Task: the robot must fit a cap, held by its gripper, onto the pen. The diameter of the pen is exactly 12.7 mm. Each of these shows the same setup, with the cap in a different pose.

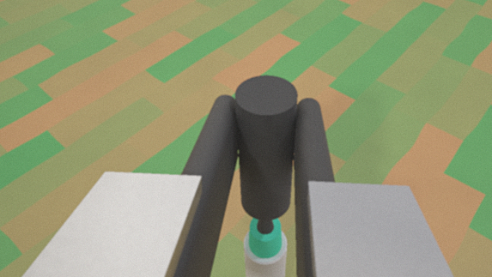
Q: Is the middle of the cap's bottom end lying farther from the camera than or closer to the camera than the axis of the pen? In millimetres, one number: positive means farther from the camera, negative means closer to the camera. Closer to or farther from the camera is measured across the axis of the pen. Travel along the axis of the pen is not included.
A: 0

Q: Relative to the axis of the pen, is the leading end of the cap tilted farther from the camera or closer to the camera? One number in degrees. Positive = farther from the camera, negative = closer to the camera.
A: -3

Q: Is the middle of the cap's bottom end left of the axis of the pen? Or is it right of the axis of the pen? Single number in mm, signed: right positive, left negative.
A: 0

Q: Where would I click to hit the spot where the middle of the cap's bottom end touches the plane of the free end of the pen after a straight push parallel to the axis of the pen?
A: [265, 215]

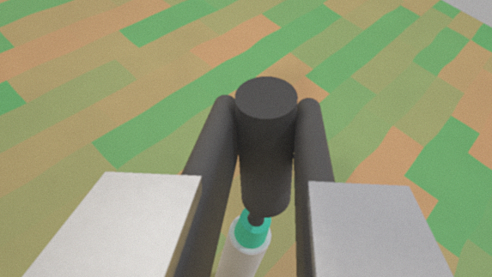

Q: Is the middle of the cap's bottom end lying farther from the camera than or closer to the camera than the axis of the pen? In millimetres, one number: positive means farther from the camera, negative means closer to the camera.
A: 0

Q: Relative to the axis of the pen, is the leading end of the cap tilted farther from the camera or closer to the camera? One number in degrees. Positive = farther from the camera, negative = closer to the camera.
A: 0

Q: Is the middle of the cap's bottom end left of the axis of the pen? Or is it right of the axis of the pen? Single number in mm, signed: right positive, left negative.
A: 0

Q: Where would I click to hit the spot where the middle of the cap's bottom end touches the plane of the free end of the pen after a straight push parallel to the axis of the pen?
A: [261, 209]

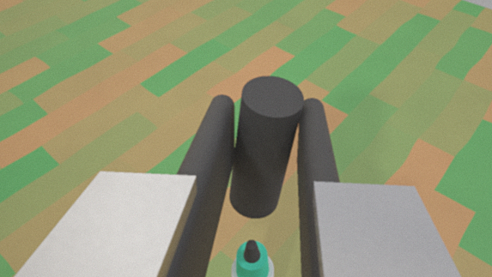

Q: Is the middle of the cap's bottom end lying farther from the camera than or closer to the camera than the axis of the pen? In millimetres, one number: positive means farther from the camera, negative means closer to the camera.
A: 7

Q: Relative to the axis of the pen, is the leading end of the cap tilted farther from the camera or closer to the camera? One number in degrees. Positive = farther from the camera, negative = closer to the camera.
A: -1

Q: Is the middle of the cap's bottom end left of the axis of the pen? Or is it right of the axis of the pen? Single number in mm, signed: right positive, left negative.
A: 1

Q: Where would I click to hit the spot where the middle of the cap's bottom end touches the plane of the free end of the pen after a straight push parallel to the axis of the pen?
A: [254, 227]

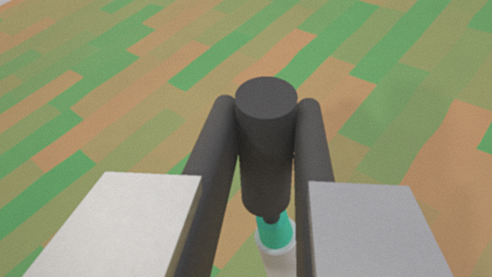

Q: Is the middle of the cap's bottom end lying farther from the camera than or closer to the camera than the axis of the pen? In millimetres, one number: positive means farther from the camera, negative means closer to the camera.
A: 0

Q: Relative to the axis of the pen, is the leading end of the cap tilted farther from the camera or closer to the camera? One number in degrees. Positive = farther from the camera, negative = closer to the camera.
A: 3

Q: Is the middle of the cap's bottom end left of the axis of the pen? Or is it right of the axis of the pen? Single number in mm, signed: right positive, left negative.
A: 0

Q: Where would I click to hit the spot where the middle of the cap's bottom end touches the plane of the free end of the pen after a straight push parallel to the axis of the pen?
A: [268, 204]

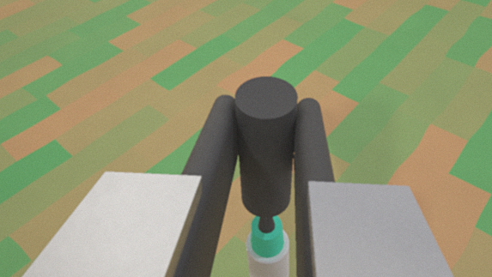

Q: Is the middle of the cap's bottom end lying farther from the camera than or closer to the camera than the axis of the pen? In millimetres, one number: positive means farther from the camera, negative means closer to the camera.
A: 0

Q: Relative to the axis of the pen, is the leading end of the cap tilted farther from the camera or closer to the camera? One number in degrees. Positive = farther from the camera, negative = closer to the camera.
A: 1

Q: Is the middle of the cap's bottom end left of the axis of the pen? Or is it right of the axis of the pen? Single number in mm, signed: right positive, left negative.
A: 0

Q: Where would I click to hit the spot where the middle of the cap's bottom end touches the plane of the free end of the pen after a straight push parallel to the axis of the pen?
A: [266, 213]

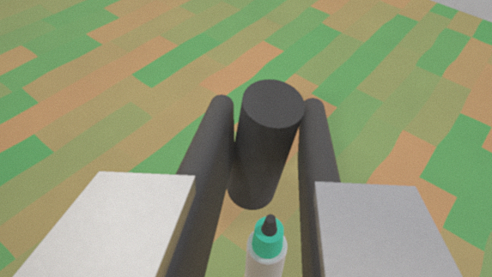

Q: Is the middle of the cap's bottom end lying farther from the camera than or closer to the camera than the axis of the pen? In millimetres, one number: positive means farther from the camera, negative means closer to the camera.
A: -2

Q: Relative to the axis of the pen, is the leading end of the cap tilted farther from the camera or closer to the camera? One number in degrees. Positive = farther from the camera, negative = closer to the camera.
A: 6

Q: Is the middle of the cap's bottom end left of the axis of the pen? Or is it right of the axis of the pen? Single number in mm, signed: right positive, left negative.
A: -8

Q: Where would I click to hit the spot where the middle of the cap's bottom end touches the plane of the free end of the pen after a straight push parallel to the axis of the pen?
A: [248, 219]
